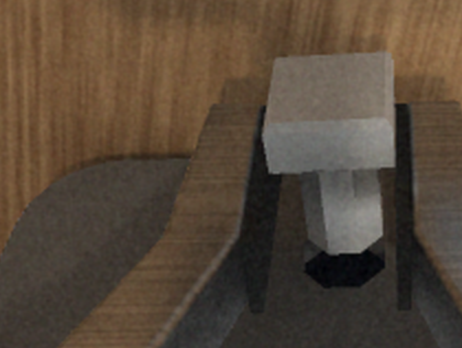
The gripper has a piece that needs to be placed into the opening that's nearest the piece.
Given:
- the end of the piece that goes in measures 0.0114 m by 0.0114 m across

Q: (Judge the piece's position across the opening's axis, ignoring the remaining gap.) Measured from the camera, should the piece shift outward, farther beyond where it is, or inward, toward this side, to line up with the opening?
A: Inward
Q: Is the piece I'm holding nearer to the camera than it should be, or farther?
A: It's farther than it should be.
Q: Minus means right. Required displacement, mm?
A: 1 mm
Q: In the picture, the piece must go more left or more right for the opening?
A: More left
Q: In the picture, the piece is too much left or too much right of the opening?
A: Too much right
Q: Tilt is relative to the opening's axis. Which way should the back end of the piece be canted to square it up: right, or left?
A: It should be canted right.
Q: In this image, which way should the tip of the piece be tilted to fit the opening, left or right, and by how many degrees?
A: Left, 3 degrees
